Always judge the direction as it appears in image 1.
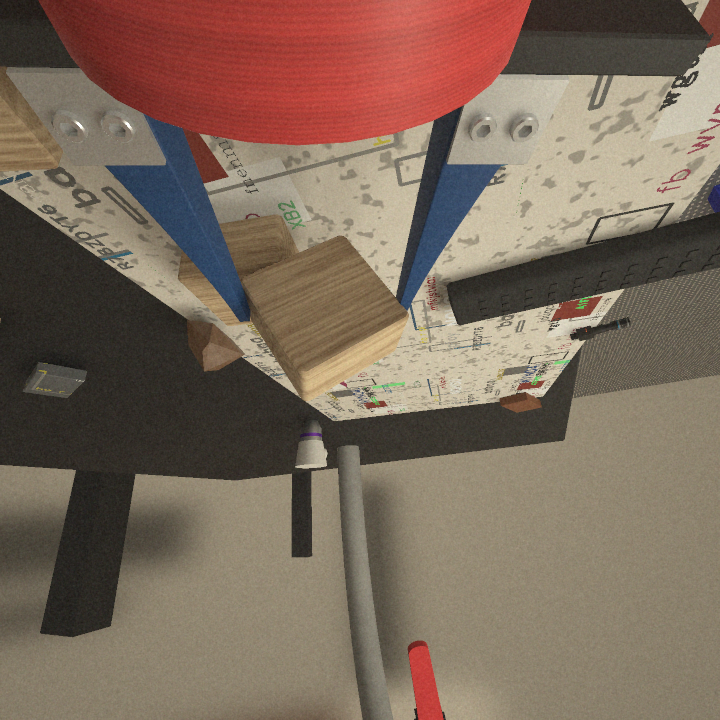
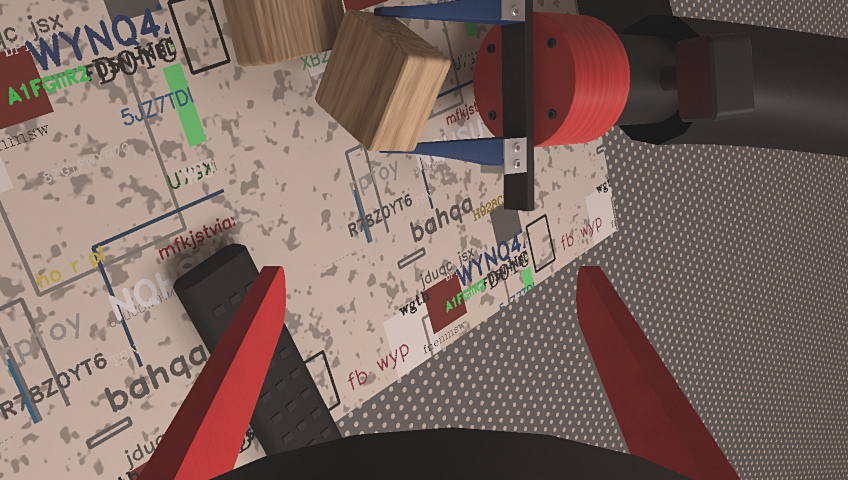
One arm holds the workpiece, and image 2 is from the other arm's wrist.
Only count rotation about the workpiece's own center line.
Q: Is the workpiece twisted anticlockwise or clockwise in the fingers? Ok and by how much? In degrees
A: Anticlockwise, 31°
